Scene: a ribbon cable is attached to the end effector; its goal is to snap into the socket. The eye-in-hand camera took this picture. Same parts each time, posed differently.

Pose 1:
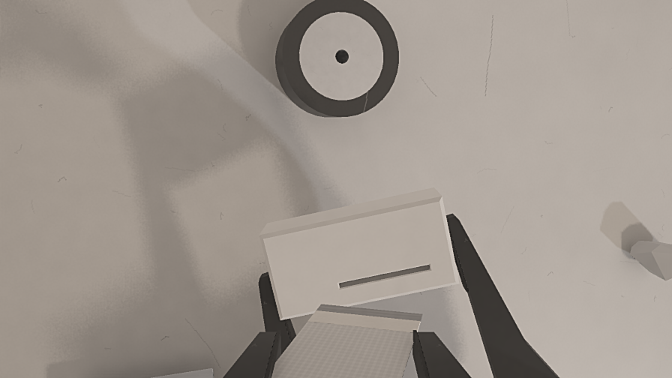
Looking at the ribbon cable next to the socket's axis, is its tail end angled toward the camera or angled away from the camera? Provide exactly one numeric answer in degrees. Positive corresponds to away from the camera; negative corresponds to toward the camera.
0

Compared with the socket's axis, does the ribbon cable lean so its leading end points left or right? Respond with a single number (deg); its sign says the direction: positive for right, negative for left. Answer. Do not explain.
+14

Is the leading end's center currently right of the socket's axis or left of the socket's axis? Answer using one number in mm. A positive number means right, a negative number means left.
-4.5

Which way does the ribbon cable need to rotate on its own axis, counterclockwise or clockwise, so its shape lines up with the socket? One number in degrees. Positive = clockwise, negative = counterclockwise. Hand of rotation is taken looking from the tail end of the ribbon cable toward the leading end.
-12

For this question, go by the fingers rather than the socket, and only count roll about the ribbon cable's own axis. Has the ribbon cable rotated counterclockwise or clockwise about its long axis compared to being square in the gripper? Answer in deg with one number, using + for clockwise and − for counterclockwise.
0
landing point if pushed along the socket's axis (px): x=367, y=278
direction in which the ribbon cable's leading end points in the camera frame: [0.27, -0.19, 0.94]

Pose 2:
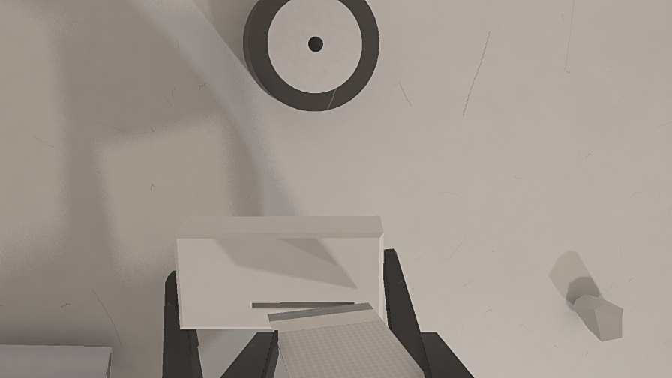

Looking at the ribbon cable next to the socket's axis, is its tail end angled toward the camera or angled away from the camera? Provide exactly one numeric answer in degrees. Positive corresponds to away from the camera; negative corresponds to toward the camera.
-3

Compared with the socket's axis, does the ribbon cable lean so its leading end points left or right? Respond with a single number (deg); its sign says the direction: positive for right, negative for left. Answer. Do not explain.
-15

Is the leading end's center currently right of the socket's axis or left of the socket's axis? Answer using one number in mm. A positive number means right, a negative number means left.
+3.9

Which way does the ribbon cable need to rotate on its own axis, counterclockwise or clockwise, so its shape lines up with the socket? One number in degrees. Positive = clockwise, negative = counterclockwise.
0

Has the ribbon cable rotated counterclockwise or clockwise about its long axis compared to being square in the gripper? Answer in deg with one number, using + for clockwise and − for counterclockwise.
0
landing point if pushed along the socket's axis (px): x=320, y=298
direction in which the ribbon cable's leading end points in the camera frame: [-0.25, -0.20, 0.95]

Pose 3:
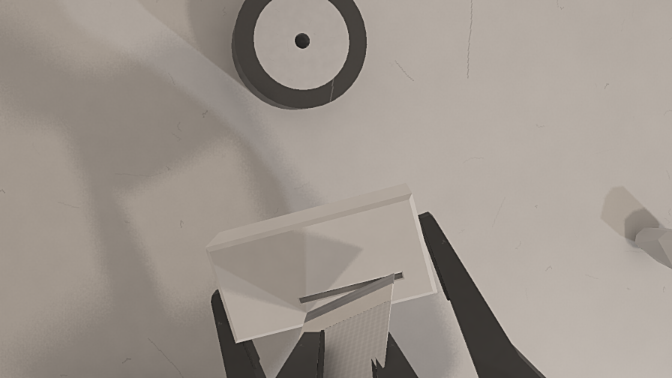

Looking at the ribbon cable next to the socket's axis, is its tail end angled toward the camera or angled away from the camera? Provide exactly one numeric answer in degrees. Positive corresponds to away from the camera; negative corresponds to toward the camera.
+16

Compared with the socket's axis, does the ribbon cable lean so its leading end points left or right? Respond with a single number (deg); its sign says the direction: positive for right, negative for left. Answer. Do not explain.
+7

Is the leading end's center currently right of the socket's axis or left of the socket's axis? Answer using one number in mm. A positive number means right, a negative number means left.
-0.3

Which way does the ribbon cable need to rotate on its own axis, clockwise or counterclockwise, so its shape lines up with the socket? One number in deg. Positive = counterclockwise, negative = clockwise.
-17

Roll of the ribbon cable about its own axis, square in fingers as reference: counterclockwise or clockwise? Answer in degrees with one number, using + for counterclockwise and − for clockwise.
+33
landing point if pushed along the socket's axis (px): x=349, y=289
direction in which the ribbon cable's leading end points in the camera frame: [0.15, -0.43, 0.89]

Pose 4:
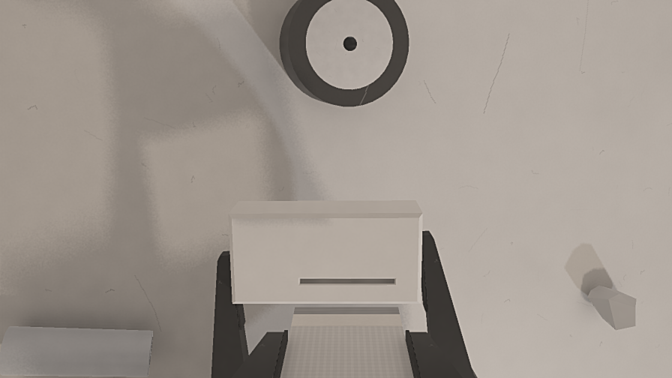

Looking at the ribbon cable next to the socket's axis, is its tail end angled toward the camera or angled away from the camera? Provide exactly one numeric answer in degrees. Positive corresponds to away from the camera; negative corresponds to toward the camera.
0

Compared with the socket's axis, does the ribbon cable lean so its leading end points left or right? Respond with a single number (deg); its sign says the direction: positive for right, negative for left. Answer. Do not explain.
0

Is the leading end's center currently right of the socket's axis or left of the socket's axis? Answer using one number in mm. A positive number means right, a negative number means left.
-0.2

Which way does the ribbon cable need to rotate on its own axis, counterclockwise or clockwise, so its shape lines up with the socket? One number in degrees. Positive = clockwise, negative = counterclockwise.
0

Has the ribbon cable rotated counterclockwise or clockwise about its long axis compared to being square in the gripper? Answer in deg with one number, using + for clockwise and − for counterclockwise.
0
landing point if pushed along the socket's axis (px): x=346, y=281
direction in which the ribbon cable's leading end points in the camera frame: [0.02, -0.21, 0.98]

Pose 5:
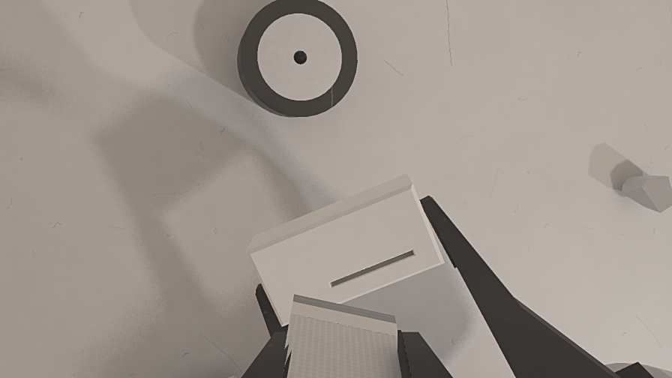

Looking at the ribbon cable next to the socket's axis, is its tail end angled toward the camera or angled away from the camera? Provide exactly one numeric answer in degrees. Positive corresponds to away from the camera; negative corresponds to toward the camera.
+2

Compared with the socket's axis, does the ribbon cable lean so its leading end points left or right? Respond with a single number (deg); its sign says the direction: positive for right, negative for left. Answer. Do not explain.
-1

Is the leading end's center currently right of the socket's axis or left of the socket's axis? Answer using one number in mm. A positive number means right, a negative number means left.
-7.6

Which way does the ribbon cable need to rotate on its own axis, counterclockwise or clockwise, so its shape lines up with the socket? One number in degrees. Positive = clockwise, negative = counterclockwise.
-36

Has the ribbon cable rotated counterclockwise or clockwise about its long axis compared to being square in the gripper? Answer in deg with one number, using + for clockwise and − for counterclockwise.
+14
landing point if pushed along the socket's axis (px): x=344, y=265
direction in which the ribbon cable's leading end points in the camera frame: [0.00, -0.24, 0.97]

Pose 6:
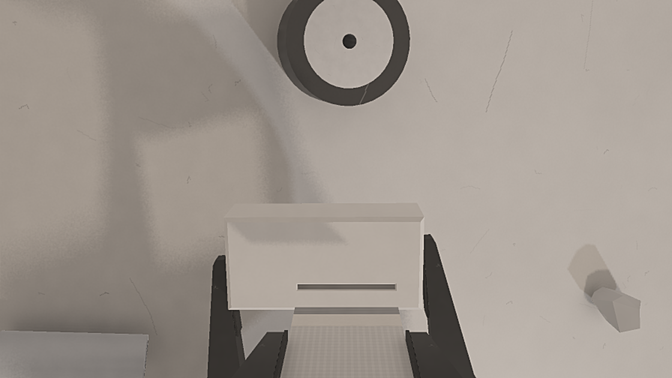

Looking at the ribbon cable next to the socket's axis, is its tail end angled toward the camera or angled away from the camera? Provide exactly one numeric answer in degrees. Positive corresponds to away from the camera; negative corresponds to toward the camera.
0

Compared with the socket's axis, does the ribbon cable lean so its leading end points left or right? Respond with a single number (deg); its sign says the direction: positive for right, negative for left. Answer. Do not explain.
0

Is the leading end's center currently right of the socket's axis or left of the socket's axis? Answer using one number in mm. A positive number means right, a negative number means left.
0.0

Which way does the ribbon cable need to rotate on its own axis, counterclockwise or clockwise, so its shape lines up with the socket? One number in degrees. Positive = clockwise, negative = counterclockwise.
0

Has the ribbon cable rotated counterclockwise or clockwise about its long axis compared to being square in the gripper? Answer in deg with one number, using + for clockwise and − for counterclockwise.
0
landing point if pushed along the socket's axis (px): x=346, y=287
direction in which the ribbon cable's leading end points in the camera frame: [0.02, -0.21, 0.98]

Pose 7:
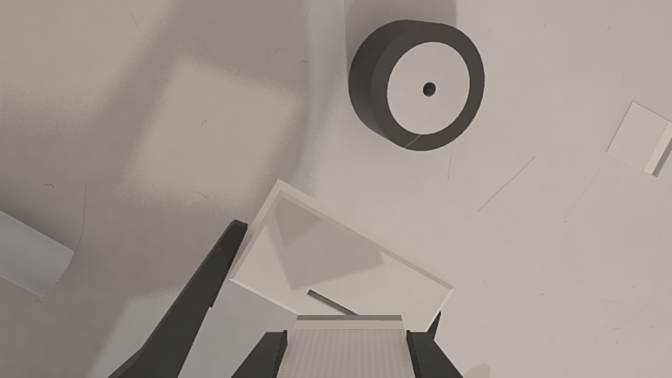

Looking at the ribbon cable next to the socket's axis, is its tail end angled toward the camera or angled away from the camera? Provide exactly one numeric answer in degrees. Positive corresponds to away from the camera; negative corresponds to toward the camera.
-9

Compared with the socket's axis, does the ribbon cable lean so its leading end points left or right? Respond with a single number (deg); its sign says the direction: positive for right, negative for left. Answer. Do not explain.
+7

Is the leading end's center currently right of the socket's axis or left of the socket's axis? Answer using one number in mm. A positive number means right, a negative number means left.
-0.7

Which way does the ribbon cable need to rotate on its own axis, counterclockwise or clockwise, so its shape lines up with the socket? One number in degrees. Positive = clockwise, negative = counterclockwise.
+32

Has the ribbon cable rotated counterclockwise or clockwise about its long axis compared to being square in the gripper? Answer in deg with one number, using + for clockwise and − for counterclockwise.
0
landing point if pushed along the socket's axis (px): x=345, y=306
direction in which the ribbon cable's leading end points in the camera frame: [0.04, -0.09, 1.00]

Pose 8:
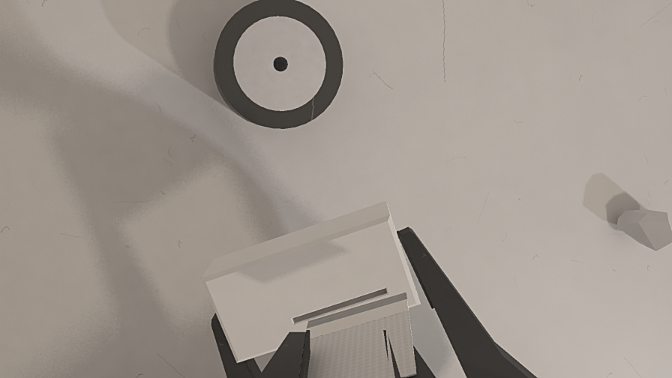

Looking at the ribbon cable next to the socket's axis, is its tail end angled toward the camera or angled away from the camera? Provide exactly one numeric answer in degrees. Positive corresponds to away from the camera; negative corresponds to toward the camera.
0

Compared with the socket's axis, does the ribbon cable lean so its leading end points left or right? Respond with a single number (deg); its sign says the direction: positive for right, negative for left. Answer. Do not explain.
+3

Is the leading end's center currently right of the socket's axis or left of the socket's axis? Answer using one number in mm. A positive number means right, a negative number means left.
+4.2

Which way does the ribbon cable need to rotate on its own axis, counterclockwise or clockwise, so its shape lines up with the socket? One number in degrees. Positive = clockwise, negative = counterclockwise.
0

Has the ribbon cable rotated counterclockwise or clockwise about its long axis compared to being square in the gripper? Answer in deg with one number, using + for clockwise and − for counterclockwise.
-19
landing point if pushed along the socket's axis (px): x=356, y=290
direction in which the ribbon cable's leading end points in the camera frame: [0.07, -0.21, 0.97]
